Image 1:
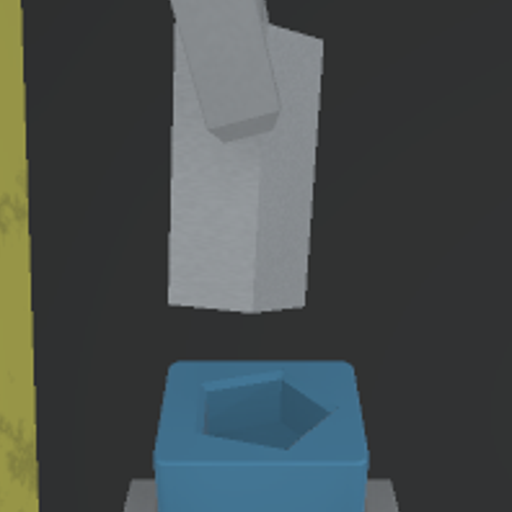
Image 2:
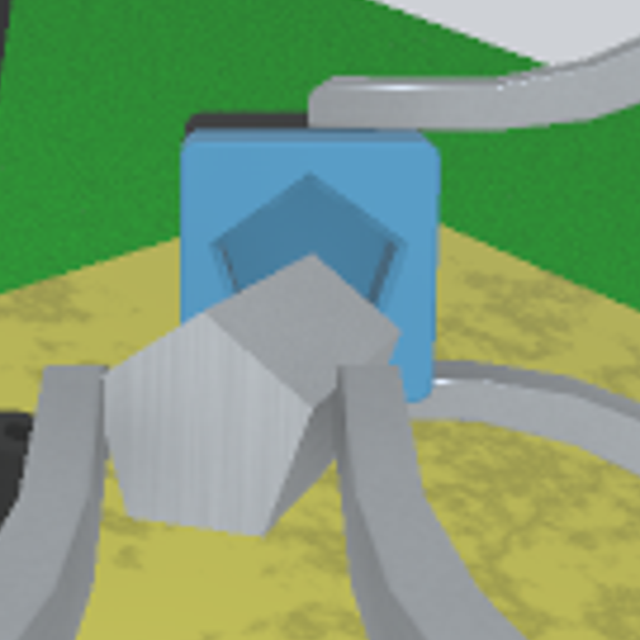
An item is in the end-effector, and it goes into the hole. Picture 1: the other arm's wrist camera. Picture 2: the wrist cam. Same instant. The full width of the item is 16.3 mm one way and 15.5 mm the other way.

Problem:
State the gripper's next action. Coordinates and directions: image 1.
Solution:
Swing the item's rear end 4 deg left and 18 deg toward the camera, pivoting on its tip. Move the item 3.4 mm right and 0.9 mm toward the camera. Then push it straight in.
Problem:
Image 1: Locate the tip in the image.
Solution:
x=232, y=302
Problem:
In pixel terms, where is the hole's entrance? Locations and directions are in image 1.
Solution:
x=261, y=407
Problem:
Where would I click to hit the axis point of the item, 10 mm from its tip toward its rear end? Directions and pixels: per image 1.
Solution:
x=236, y=214
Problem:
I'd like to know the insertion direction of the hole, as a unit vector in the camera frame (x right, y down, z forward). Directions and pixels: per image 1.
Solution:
[0.00, 0.81, 0.59]
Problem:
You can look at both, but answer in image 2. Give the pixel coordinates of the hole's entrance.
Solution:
x=309, y=276
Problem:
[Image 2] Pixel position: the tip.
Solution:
x=307, y=350
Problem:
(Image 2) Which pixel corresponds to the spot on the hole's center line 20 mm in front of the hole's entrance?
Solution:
x=321, y=329
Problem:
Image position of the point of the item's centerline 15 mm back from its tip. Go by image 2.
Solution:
x=256, y=388
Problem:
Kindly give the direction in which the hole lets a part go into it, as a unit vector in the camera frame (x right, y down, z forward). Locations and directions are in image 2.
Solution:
[0.00, -0.23, 0.97]
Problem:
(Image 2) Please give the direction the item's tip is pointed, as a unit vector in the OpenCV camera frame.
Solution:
[0.31, -0.17, 0.94]
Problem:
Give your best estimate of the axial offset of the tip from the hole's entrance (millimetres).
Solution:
14.2 mm
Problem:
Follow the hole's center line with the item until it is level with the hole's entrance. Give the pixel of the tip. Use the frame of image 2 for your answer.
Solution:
x=299, y=311
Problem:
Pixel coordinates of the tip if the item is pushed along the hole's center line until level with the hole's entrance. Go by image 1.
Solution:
x=234, y=403
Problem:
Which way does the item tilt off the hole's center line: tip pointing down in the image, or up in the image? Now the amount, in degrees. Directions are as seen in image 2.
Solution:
down, 3 deg
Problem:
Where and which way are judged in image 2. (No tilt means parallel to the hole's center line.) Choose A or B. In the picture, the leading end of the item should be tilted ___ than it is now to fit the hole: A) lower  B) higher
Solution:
B
